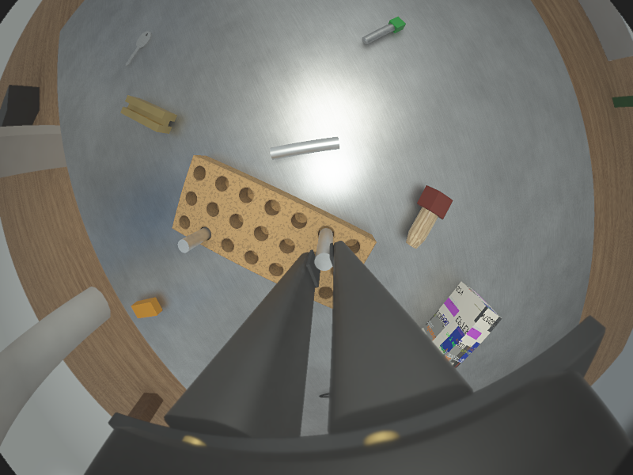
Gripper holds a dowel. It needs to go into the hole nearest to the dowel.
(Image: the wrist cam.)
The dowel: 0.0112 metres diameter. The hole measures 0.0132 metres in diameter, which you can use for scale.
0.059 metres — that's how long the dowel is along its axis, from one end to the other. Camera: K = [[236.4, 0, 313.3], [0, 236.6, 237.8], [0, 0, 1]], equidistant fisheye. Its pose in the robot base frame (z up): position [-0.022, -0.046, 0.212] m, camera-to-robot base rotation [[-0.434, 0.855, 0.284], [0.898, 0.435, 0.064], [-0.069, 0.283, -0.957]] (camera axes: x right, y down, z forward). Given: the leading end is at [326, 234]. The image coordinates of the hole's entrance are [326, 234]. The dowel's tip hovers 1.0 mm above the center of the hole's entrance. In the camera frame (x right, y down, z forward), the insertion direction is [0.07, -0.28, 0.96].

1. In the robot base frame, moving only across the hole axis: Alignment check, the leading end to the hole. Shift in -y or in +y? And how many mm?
0 mm
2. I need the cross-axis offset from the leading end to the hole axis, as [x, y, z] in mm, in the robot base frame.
[0.0, 0.0, 0.0]
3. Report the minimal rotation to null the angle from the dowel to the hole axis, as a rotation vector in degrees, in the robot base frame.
[0, 0, 0]
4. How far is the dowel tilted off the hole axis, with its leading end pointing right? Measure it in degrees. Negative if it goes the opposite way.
0
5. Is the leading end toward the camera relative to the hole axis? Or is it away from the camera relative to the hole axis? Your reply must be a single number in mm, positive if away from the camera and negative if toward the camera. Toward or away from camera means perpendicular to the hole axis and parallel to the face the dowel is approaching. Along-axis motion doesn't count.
0
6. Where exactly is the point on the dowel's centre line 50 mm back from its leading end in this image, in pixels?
[324, 256]
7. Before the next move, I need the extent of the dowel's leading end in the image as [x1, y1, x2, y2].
[319, 228, 332, 241]
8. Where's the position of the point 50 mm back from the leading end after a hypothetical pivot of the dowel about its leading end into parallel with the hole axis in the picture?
[324, 256]
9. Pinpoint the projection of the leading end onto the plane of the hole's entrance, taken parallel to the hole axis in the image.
[326, 234]
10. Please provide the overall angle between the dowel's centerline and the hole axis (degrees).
0°
